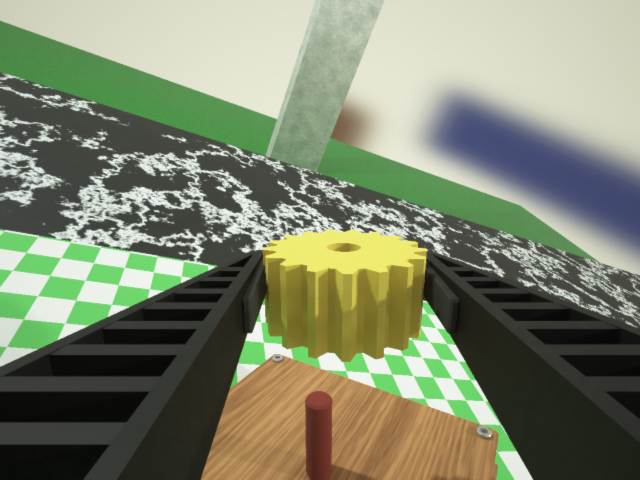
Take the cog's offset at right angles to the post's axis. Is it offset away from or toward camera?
Toward
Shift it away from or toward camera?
Away
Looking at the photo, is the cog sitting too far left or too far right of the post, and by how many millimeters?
Too far right, 7.5 mm
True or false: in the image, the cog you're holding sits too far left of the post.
False
